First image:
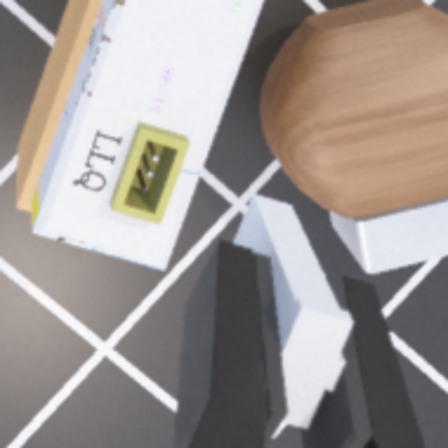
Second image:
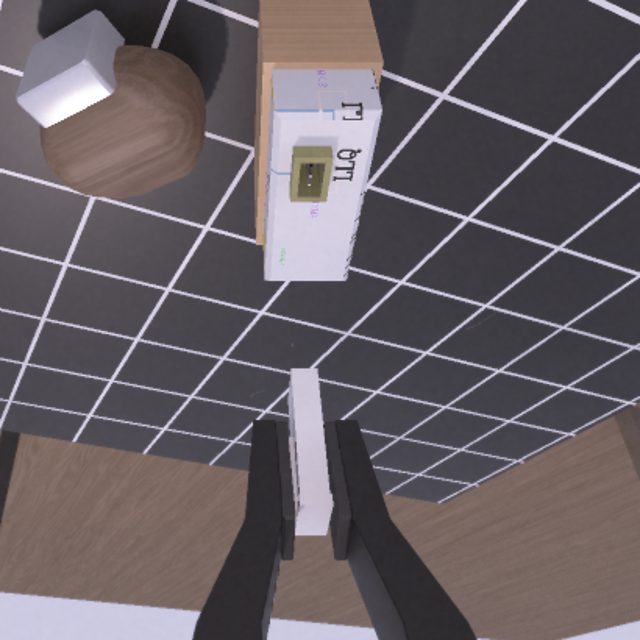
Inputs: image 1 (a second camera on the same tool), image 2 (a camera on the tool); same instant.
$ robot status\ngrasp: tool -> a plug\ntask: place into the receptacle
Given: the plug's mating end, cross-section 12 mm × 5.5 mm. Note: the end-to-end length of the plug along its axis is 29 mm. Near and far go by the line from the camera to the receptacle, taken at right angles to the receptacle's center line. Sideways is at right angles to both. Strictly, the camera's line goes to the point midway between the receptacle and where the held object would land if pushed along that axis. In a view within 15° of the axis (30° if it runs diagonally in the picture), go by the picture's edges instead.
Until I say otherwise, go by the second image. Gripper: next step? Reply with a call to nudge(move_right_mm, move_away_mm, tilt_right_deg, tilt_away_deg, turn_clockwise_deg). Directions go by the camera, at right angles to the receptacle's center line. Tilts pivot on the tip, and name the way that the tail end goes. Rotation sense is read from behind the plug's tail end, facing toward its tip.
nudge(6.1, -10.8, -1, 5, 0)
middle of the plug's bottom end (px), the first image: (255, 238)
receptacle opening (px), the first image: (150, 177)
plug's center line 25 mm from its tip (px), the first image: (296, 345)
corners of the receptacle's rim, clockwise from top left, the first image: (146, 139), (178, 149), (155, 214), (123, 204)
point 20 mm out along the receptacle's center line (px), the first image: (165, 220)
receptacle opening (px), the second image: (310, 180)
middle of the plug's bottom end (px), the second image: (302, 383)
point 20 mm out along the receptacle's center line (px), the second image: (317, 242)
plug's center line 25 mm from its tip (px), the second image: (311, 497)
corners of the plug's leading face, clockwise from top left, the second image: (291, 367), (317, 367), (312, 398), (287, 398)
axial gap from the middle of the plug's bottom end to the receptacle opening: 50.0 mm
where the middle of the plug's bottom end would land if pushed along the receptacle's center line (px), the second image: (289, 211)
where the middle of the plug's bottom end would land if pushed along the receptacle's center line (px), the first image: (196, 125)
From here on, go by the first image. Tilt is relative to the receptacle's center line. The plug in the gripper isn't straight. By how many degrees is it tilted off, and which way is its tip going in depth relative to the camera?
4°, tip toward the camera
